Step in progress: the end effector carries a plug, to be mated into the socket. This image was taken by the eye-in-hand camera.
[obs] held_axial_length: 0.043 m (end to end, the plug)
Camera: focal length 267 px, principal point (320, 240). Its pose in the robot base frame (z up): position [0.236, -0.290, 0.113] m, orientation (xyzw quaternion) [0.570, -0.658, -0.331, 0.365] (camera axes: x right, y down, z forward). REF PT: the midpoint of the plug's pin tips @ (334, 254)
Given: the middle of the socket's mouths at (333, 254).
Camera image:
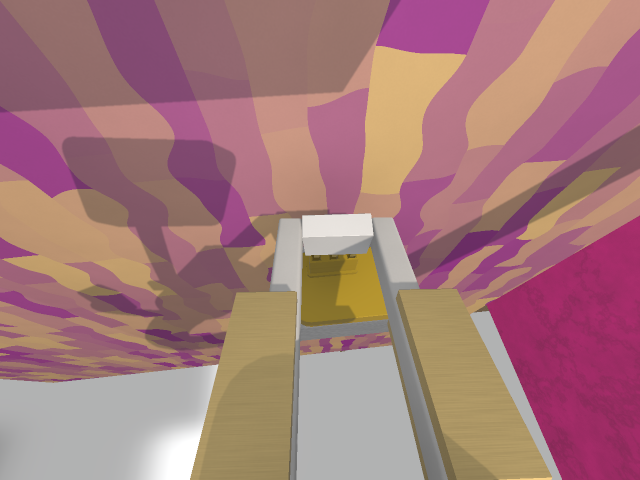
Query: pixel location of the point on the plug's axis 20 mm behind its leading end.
(335, 242)
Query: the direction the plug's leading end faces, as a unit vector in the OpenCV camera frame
[0.02, 0.41, 0.91]
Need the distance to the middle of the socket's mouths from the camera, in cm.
18.4 cm
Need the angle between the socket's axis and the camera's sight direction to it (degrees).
28
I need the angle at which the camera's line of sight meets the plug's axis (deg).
21
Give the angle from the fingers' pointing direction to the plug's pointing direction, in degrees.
66
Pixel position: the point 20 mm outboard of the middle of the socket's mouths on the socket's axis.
(335, 239)
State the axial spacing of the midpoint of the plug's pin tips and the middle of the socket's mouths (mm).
3.6
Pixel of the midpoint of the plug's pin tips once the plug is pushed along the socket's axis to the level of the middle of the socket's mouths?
(334, 256)
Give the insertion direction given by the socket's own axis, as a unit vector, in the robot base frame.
[-0.99, 0.10, 0.00]
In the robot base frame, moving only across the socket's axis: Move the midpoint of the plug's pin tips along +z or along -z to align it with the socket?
-z
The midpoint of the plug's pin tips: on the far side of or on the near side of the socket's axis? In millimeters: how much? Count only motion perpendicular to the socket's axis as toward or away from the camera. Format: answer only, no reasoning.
1.4 mm to the near side
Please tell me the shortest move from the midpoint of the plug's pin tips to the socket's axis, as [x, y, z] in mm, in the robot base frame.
[0.0, 0.1, -1.5]
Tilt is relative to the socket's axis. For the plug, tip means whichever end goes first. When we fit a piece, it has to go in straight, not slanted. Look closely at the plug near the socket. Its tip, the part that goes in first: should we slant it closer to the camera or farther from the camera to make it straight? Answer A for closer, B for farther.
A
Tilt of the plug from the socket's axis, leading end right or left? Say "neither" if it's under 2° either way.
neither
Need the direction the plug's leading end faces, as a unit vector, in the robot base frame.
[-0.99, 0.05, -0.12]
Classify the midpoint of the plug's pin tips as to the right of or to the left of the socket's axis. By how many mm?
0.5 mm right
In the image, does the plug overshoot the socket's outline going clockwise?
Yes.
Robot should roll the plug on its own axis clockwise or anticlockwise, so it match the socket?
anticlockwise
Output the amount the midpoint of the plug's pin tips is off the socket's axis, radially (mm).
1.5
